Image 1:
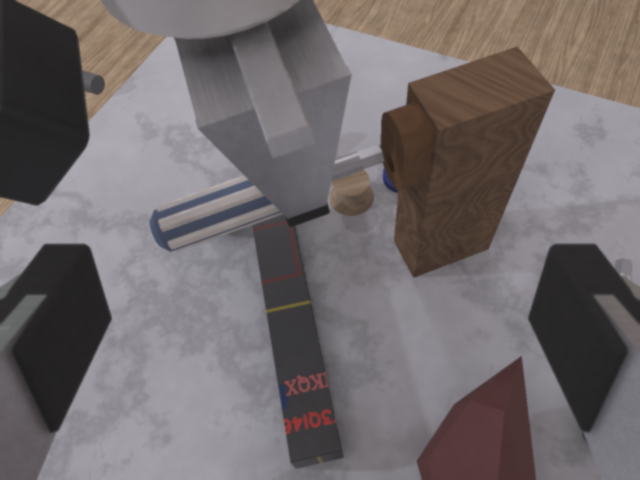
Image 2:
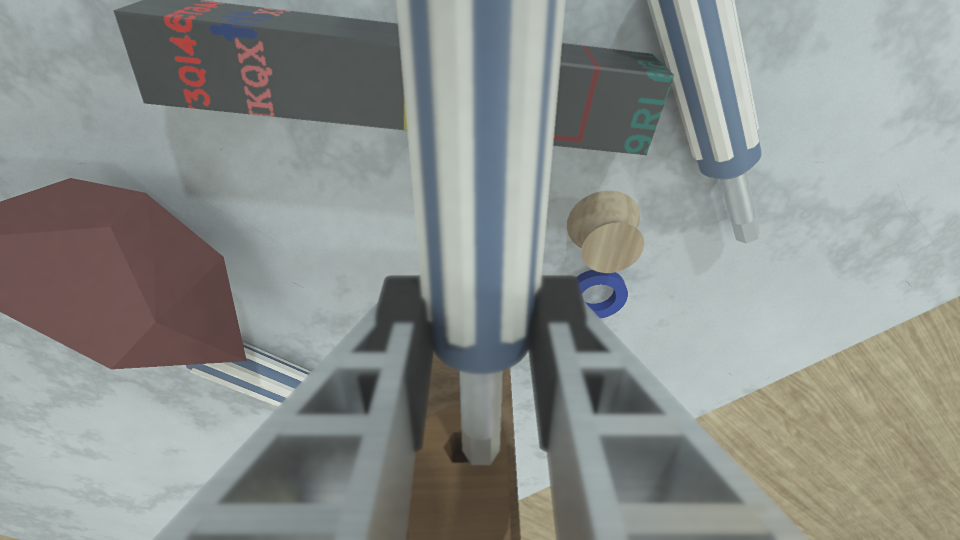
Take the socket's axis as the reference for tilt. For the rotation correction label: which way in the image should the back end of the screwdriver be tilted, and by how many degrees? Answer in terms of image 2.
Left, 3.2°
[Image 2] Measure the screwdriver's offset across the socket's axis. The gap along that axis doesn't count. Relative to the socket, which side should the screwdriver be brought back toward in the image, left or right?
Left
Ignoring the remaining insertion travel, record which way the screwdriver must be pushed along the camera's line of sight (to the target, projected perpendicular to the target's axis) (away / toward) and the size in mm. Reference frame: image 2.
Away, 3 mm
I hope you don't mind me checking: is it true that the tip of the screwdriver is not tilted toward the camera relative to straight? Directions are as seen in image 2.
No
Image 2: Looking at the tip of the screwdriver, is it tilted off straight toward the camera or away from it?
Toward
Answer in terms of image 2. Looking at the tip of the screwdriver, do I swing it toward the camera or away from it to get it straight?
Away
